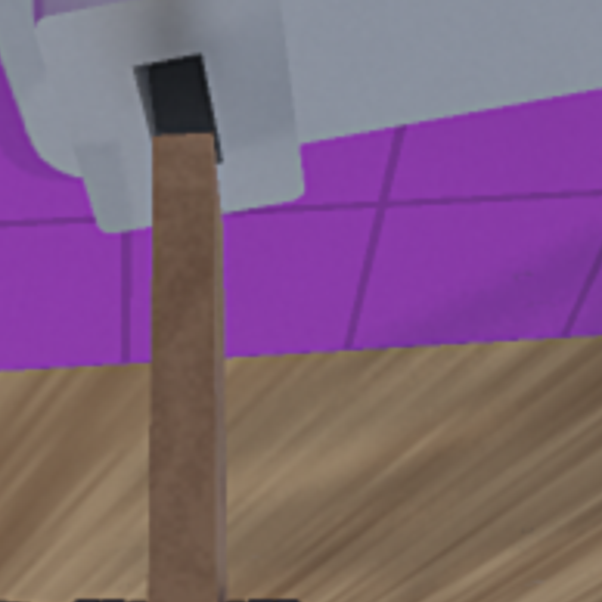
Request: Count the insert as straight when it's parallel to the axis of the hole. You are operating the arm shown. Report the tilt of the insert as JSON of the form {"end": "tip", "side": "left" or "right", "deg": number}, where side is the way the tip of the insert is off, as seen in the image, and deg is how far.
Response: {"end": "tip", "side": "right", "deg": 6}
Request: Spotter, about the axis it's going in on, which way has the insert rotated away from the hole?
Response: Clockwise
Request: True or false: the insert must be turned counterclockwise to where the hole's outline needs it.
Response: True
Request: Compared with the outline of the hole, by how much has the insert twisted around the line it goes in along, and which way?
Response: Clockwise, 4°.
